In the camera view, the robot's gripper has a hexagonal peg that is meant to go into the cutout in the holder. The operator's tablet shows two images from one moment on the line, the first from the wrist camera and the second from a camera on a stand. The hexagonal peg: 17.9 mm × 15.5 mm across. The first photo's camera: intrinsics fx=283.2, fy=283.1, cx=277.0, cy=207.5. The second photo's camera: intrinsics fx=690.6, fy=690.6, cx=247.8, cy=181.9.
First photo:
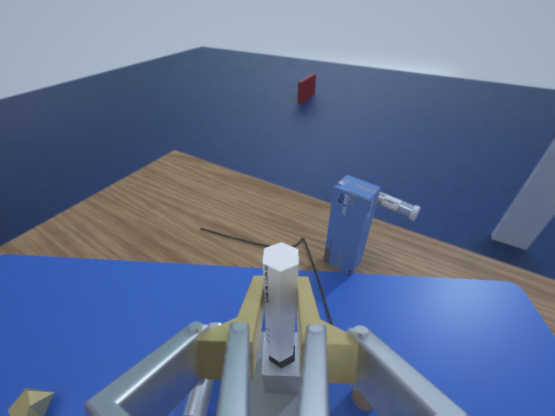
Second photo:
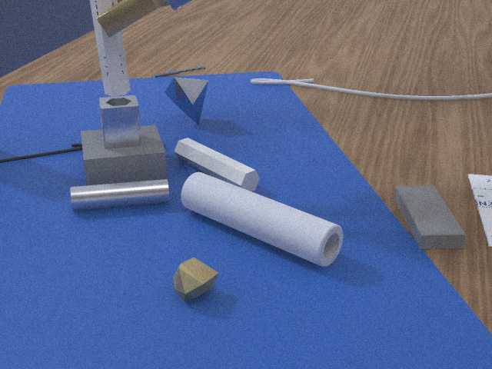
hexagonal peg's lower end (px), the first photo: (280, 346)
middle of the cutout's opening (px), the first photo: (281, 352)
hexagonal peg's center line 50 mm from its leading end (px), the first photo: (280, 294)
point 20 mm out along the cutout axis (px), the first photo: (281, 337)
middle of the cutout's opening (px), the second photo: (118, 101)
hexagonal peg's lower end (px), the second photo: (117, 92)
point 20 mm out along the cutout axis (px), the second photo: (116, 74)
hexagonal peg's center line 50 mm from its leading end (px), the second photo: (106, 20)
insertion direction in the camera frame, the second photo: [-0.01, 0.90, 0.44]
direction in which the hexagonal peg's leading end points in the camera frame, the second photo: [0.06, 0.89, 0.45]
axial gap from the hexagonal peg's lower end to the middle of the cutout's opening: 7.5 mm
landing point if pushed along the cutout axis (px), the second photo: (118, 102)
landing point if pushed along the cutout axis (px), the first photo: (280, 352)

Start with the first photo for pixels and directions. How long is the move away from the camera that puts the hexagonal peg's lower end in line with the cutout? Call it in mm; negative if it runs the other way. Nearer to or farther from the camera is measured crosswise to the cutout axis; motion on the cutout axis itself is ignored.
-0.2

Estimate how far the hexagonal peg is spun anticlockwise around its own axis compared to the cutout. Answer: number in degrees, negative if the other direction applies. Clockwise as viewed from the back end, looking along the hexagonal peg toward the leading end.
0

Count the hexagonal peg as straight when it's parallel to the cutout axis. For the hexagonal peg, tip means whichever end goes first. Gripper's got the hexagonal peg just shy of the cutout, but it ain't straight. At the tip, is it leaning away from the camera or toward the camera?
Toward

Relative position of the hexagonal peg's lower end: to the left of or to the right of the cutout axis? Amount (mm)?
left, 1.0 mm

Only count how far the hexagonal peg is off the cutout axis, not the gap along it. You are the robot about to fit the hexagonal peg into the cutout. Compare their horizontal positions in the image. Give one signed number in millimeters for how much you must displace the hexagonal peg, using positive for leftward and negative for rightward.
-1.0 mm
